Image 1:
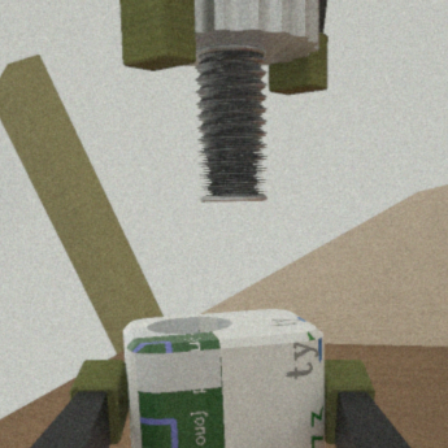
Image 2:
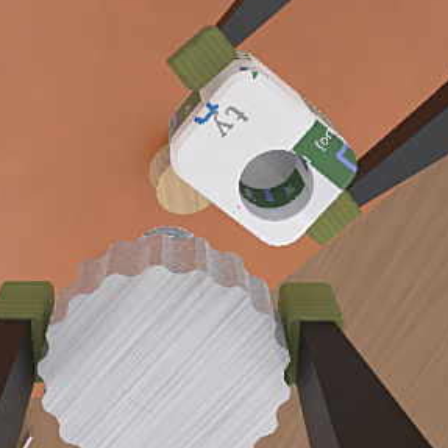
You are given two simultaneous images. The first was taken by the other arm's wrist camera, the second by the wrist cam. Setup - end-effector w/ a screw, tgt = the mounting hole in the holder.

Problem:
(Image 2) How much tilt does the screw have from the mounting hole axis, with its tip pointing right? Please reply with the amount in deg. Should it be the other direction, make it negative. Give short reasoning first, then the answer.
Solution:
Tip at [168, 260]
50 mm back along its center line: [164, 364]
If it were straight, that would be at [172, 364]
The difference has a component of 7.3 px left
At about 5.08 px/mm, that's 7.3 / 5.08 = 1.4 mm
Its tail end leans asin(1.4 / 50) = 2° that way, so its tip points right
Answer: 2

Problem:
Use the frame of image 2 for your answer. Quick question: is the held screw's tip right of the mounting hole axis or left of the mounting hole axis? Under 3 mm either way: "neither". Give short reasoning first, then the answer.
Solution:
Tip at [168, 260], mounting hole at [276, 186]
Gap along the axis ≈ 29.0 mm
Pushed straight in, it lands at [166, 219]
Its miss has a component of 114.6 px left
Scale that way ≈ 3.56 px/mm
Offset = 114.6 / 3.56 = 32.2 mm
Answer: Left

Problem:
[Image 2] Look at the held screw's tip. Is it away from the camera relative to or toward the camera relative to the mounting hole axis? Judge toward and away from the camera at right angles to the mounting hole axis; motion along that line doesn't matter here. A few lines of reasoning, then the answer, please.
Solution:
Image 2: tip at [168, 260], mounting hole at [276, 186]
Image 1: tip at [233, 201], mounting hole at [189, 324]
Let g be the gap along the axis, d the offset away from image 2's camera, and s the offset to the right in image 2
s ≈ -32.2 mm
In image 2 it looks 6.6 mm out along the axis: 0.35 g + 0.92 d + 0.18 s = 6.6
In image 1 it looks 34.1 mm out along the axis: 0.98 g + 0.1 d - 0.17 s = 34.1
Solving: g = 29.0 mm, d = 2.5 mm
Answer: Away

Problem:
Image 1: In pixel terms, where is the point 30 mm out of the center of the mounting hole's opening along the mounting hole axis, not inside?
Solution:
[183, 202]

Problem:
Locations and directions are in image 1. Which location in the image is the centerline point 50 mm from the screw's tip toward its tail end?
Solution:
[229, 12]

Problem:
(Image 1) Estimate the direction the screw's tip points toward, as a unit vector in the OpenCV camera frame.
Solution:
[0.02, 0.98, 0.18]

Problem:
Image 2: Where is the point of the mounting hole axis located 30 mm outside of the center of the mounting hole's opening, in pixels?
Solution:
[293, 225]

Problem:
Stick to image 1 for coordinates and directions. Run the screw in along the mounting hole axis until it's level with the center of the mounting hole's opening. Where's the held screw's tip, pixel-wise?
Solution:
[237, 303]

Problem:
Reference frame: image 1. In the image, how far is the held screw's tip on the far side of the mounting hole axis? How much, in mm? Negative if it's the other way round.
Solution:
29.5

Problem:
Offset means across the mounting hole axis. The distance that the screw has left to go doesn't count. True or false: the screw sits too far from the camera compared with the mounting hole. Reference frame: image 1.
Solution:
True

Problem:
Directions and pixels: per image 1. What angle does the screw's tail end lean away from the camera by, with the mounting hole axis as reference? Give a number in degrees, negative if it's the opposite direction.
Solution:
1
